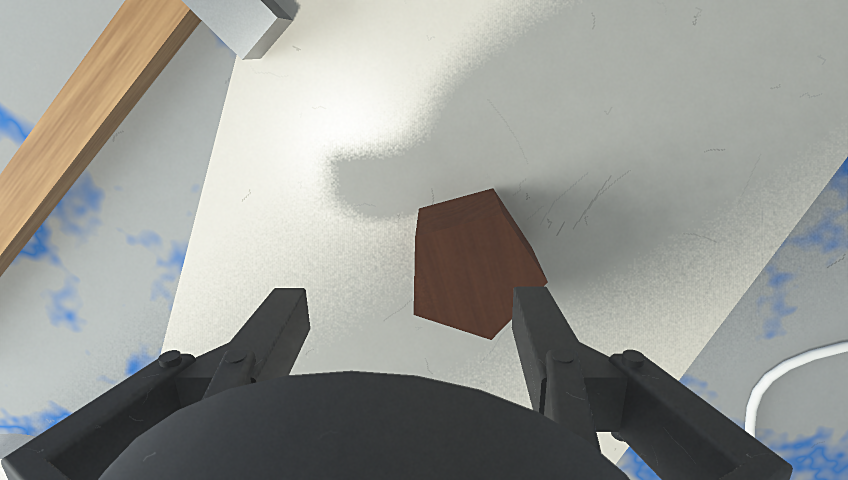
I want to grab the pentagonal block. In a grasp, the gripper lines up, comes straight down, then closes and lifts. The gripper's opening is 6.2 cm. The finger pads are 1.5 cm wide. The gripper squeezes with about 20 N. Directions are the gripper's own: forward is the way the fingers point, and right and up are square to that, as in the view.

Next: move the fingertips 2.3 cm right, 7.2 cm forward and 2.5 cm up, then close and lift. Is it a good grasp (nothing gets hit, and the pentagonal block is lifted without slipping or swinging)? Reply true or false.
false

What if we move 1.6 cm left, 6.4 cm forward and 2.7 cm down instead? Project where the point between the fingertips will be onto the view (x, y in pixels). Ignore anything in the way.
(383, 290)

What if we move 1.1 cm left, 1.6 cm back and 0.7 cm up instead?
(363, 317)

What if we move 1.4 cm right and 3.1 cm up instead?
(457, 212)
